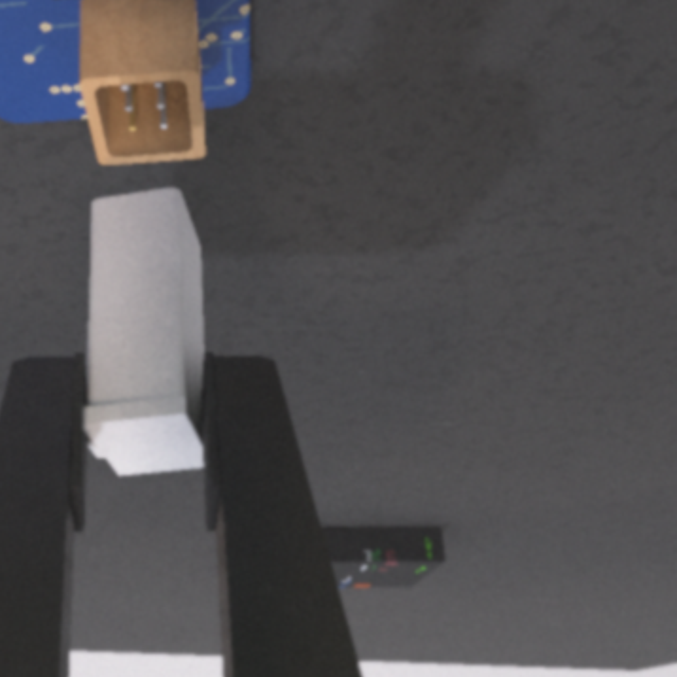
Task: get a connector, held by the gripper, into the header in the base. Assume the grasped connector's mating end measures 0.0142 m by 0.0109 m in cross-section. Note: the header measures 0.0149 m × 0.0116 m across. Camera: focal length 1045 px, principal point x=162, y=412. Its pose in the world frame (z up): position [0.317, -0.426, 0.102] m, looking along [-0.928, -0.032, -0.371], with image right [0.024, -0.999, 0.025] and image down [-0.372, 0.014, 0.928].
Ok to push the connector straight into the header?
No. Tilt the connector's back end 2° away from the camera, pivoting on its tip. Roll it 8° clockwise, as seen from its back end. Then slide it straight in.
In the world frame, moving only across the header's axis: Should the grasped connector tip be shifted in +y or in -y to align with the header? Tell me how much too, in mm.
0.0 mm
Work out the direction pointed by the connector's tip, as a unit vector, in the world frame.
[-0.04, -0.01, -1.00]
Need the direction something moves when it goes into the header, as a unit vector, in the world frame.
[0.00, 0.00, -1.00]
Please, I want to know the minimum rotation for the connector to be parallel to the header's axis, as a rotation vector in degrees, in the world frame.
[1, -2, 0]
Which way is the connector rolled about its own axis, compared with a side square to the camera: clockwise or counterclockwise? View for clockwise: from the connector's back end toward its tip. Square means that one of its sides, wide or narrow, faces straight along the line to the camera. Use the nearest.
counterclockwise
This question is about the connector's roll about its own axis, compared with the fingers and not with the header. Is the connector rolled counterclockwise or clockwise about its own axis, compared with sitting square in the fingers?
counterclockwise
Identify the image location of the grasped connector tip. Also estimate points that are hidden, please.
x=147, y=224
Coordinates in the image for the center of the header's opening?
x=145, y=120
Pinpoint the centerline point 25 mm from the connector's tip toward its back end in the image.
x=149, y=408
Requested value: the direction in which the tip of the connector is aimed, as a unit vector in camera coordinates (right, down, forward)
[-0.01, -0.91, 0.41]
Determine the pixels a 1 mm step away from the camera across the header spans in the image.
4.9
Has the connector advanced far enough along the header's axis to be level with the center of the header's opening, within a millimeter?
no
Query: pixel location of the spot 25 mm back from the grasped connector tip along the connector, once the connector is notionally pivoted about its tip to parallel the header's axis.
x=152, y=411
